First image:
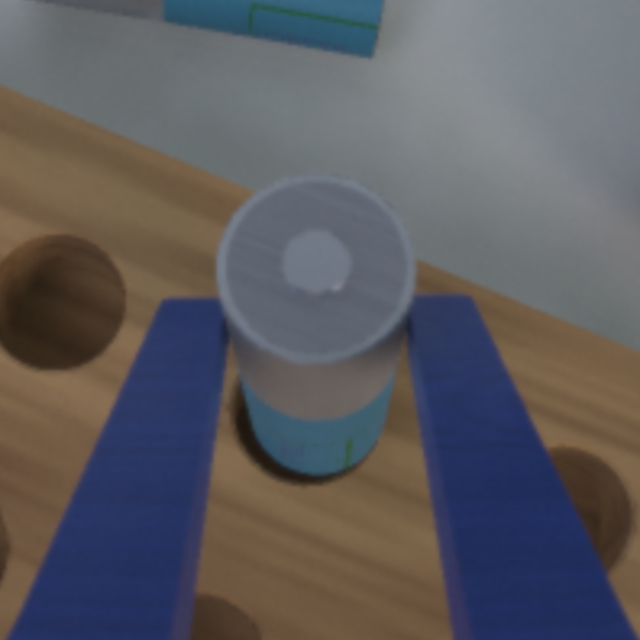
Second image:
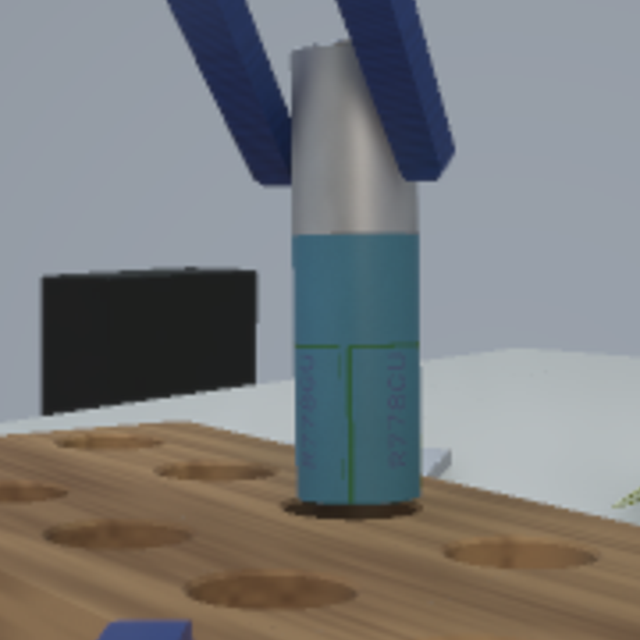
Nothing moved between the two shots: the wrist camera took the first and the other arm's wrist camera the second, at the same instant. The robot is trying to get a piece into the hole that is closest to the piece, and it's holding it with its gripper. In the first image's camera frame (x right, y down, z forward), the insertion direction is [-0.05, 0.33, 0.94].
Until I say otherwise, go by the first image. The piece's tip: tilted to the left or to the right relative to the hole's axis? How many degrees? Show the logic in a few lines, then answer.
Tip at (318, 408)
50 mm back along its center line: (316, 309)
If it were straight, that would be at (341, 319)
The difference has a component of 24.3 px to the left
At about 9.91 px/mm, that's 24.3 / 9.91 = 2.5 mm
Its back end leans asin(2.5 / 50) = 3° that way, so its tip points to the right
So: right, 3 deg

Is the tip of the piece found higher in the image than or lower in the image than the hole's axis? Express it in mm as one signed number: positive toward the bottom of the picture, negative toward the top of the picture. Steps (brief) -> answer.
Tip at (318, 408), hole at (306, 409)
Gap along the axis ≈ 1.4 mm
Pushed straight in, it lands at (317, 410)
Its miss has a component of 0.4 px toward the bottom of the picture
Scale that way ≈ 7.16 px/mm
Offset = 0.4 / 7.16 = 0.1 mm
So: +0.1

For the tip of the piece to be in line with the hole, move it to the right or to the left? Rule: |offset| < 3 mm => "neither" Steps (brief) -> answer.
Tip at (318, 408), hole at (306, 409)
Gap along the axis ≈ 1.4 mm
Pushed straight in, it lands at (317, 410)
Its miss has a component of 11.0 px to the right
Scale that way ≈ 7.34 px/mm
Offset = 11.0 / 7.34 = 1.5 mm
So: neither
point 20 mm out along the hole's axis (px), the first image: (312, 380)
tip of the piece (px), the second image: (359, 497)
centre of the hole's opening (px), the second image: (350, 506)
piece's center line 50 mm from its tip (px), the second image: (354, 152)
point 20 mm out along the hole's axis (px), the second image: (352, 370)
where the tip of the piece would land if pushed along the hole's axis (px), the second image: (359, 507)

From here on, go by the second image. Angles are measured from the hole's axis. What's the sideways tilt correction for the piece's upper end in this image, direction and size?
Right, 2°

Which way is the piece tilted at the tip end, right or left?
Right
